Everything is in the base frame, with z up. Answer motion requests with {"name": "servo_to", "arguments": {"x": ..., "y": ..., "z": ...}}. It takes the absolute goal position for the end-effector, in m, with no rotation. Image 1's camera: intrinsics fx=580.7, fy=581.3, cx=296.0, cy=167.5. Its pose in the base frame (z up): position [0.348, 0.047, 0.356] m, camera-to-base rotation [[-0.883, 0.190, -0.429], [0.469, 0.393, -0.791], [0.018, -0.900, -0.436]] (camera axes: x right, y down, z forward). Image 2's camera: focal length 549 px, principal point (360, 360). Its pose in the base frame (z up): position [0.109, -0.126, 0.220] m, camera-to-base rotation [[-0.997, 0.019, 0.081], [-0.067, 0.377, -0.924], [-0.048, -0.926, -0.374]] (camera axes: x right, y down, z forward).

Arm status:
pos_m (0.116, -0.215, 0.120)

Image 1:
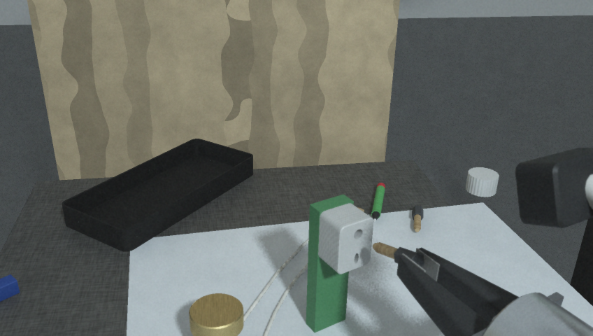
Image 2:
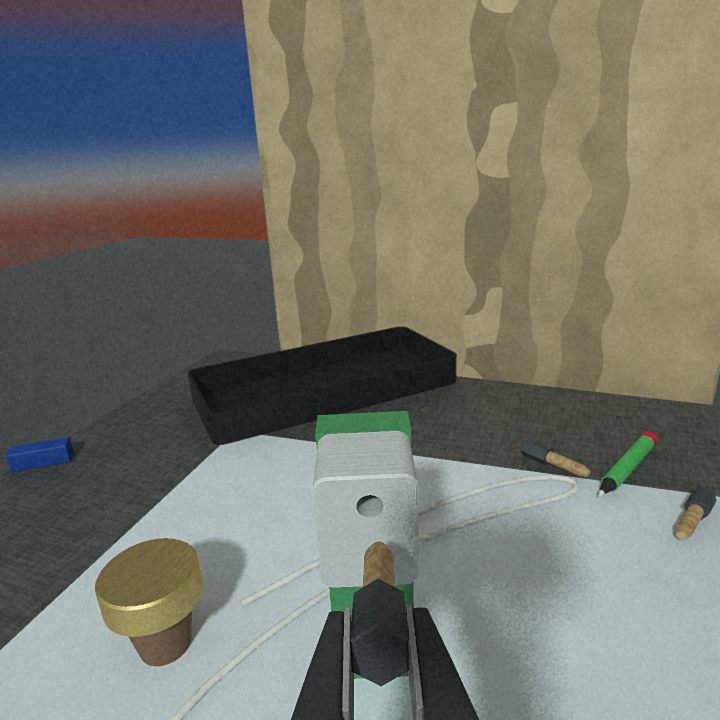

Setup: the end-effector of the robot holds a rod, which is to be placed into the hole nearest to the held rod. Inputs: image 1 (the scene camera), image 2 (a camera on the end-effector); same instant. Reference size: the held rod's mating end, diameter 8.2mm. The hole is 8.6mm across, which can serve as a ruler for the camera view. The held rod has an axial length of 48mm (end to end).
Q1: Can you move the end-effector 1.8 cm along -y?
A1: {"name": "servo_to", "arguments": {"x": 0.116, "y": -0.233, "z": 0.120}}
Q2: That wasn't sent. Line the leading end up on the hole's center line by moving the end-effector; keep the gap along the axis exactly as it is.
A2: {"name": "servo_to", "arguments": {"x": 0.118, "y": -0.215, "z": 0.121}}
